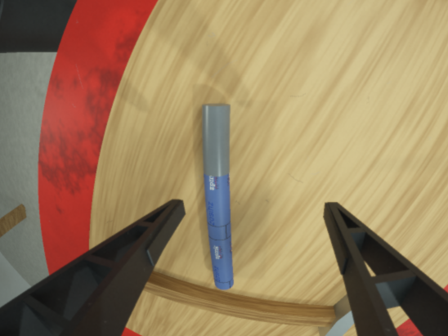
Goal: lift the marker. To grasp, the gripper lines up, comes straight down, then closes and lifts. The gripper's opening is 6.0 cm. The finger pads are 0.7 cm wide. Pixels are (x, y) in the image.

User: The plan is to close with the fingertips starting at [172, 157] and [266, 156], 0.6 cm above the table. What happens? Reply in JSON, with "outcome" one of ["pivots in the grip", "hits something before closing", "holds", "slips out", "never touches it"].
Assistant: {"outcome": "holds"}
